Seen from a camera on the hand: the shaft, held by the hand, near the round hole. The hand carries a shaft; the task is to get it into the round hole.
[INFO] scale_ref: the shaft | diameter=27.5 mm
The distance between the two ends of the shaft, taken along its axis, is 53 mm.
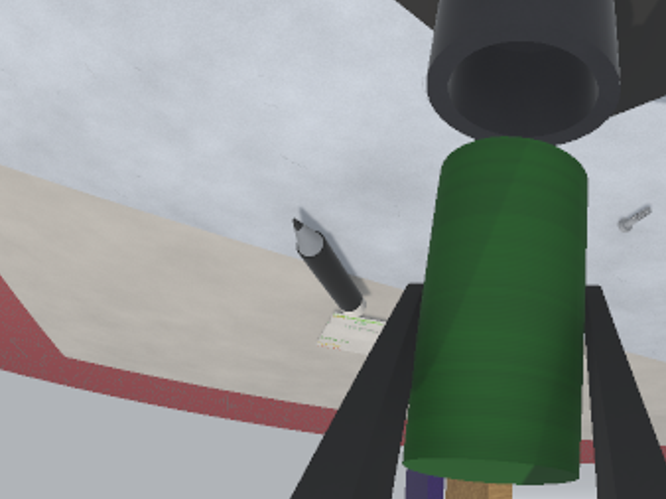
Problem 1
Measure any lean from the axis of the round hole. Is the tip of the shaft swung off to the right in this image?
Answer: Yes.

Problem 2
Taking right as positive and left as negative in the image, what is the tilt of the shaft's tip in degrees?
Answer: 2°

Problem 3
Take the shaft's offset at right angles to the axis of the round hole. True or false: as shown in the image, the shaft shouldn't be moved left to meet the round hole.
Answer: True

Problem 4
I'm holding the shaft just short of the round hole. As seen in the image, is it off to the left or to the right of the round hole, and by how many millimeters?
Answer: To the left, 1 mm

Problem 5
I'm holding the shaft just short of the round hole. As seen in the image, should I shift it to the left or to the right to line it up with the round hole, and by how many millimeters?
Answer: To the right, 1 mm
